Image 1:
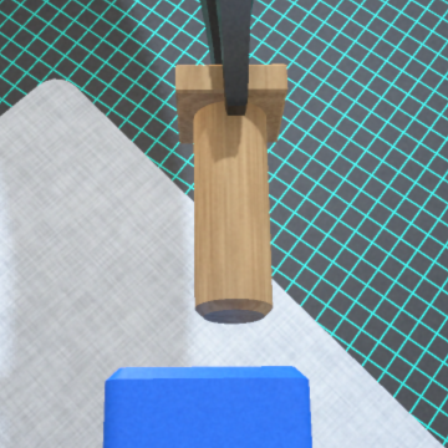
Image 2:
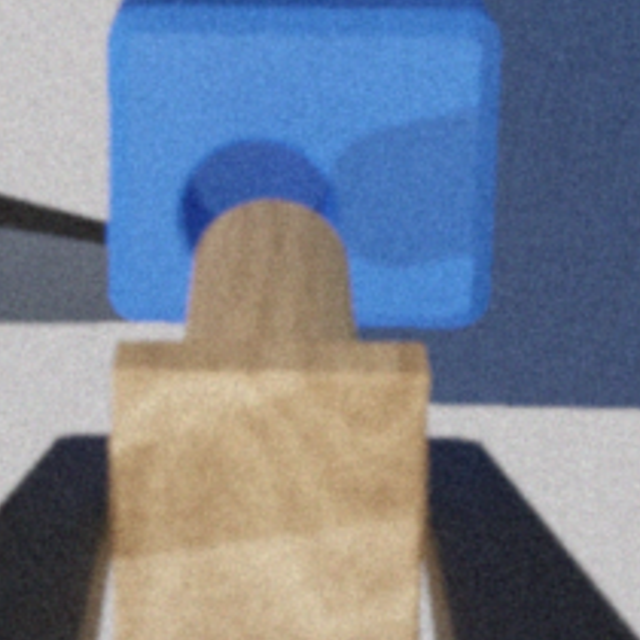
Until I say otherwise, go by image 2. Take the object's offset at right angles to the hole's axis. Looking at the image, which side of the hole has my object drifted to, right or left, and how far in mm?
Right, 1 mm
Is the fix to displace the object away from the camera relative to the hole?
No
